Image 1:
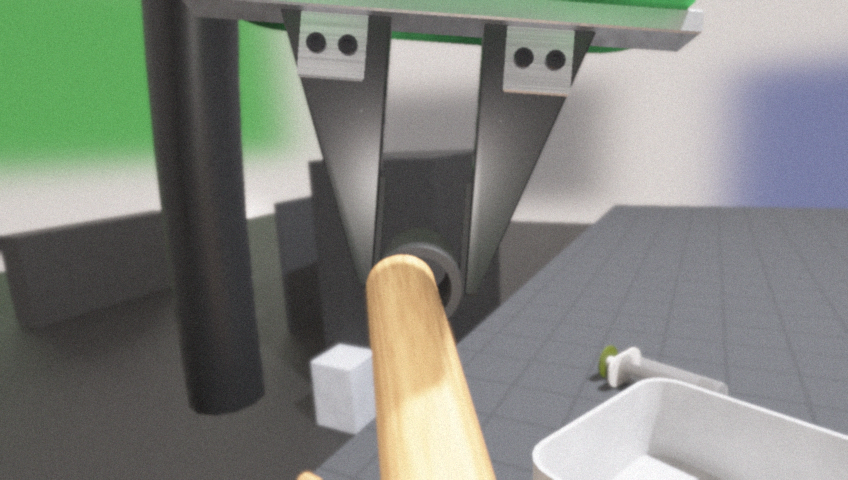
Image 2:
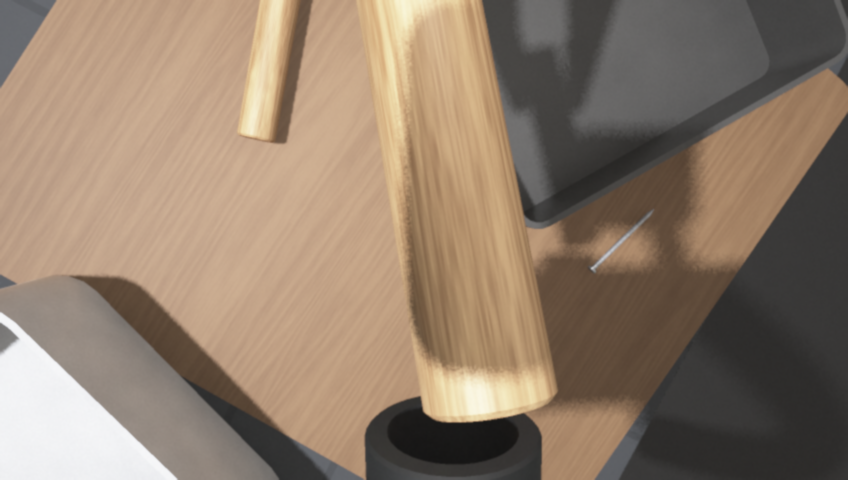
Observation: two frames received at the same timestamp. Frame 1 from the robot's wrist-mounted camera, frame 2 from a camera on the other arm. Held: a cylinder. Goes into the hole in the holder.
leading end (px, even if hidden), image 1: (400, 283)
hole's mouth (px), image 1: (418, 289)
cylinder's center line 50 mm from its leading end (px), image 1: (433, 462)
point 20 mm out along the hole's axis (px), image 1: (417, 315)
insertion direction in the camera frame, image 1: [0.00, -0.19, 0.98]
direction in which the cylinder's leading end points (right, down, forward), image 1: [-0.13, -0.45, 0.88]
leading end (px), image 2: (491, 406)
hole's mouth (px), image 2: (452, 428)
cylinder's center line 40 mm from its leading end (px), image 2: (431, 73)
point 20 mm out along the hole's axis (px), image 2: (451, 260)
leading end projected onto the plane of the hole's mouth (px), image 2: (490, 436)
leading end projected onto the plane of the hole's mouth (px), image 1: (400, 279)
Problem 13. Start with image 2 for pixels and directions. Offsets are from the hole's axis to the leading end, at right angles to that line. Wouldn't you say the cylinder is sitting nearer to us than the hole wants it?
Yes
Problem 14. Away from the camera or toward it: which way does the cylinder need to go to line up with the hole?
away
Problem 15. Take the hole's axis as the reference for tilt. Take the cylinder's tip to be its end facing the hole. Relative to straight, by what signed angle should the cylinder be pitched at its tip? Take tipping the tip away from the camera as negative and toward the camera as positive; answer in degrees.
-15°
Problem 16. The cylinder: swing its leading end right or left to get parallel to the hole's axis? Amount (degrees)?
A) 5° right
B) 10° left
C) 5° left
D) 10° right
B
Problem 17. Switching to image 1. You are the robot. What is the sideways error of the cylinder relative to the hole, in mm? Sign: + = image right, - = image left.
-4.1 mm
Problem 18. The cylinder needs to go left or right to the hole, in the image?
Right
